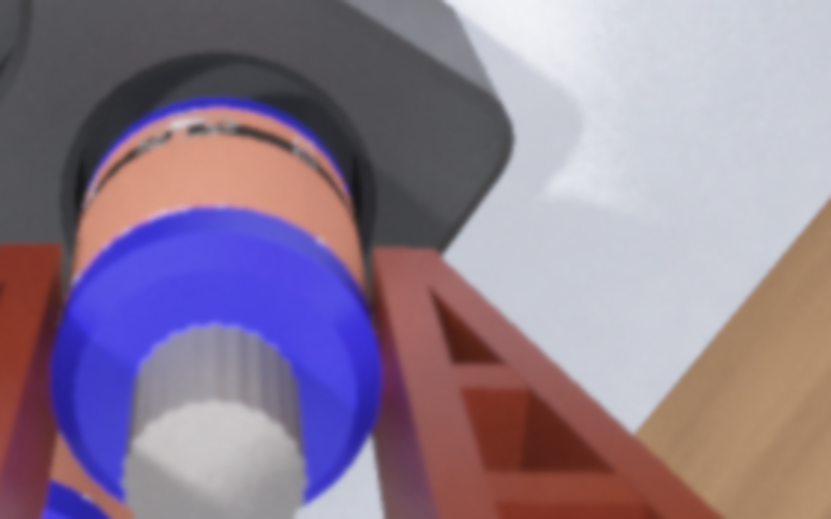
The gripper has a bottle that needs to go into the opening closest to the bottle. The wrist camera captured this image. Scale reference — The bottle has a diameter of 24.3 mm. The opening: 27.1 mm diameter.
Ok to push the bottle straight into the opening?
Yes. It's lined up and straight, so push it straight in.
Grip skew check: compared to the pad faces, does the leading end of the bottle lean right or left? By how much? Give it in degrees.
0°
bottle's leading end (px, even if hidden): [217, 219]
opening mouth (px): [218, 207]
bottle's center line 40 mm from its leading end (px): [215, 422]
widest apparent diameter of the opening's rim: 289 px
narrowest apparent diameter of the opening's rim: 271 px
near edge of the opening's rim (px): [219, 66]
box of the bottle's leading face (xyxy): [108, 113, 328, 319]
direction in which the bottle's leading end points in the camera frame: [0.00, -0.44, 0.90]
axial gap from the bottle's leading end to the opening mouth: 3.0 mm
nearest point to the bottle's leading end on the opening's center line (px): [217, 219]
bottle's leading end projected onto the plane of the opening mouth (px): [218, 207]
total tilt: 0°
